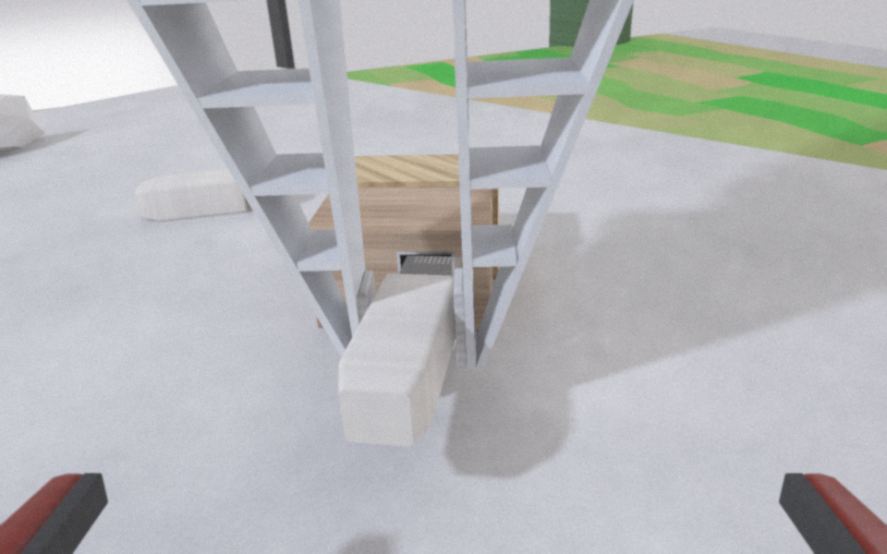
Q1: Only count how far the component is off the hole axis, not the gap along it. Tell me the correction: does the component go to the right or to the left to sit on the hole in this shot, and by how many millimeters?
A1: To the left, 2.0 millimeters
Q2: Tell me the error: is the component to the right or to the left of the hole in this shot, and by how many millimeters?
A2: To the right, 2.0 millimeters
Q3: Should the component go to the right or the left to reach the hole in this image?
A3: The left
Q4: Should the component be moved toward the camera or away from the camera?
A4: away from the camera
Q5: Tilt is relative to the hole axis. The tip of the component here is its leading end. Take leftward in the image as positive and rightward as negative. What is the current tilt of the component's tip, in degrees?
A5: -4.4°
